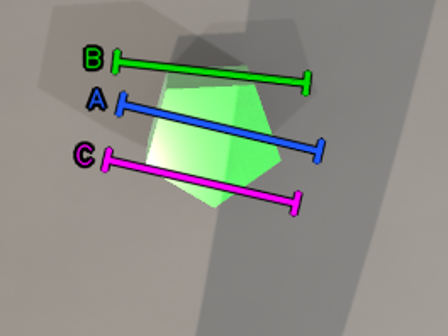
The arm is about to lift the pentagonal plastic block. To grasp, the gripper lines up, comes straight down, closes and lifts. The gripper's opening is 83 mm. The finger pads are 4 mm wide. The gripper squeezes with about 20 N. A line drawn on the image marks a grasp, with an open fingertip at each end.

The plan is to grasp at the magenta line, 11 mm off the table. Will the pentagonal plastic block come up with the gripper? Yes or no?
No
